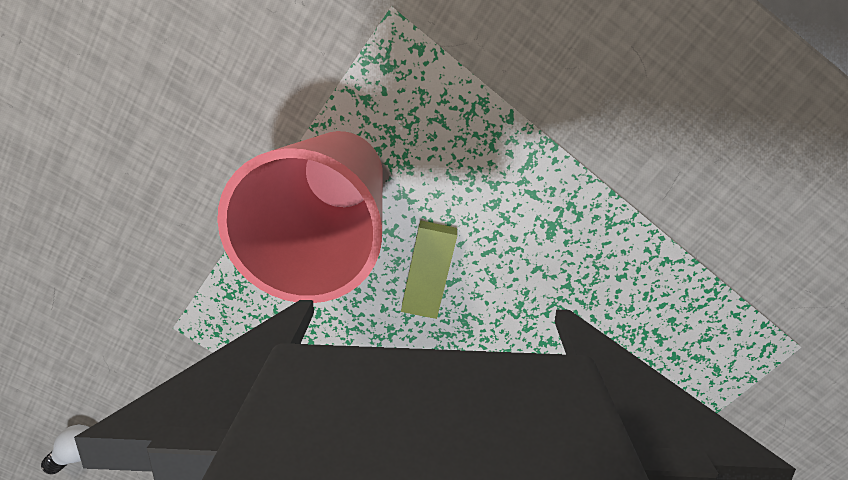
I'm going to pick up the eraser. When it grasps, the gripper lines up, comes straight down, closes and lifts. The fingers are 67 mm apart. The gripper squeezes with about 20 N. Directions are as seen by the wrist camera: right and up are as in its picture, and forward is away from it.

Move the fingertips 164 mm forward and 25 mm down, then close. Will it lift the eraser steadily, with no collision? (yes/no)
no
